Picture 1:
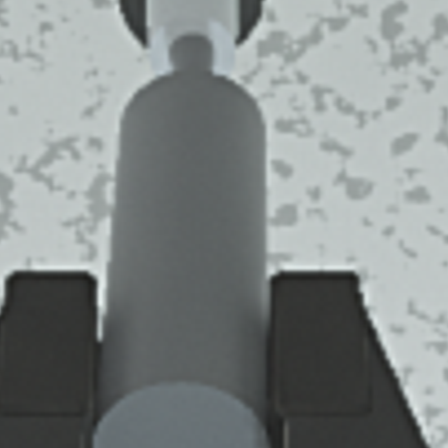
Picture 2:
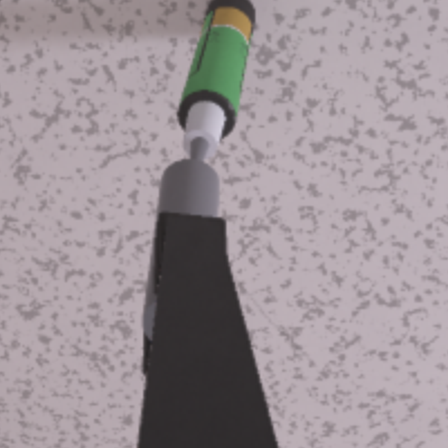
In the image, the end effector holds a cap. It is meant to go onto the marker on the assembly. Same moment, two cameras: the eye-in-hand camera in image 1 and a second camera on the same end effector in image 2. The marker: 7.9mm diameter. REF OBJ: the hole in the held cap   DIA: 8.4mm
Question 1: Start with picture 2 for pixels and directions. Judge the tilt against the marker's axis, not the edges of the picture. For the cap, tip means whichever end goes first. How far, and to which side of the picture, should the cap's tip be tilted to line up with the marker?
5° to the right
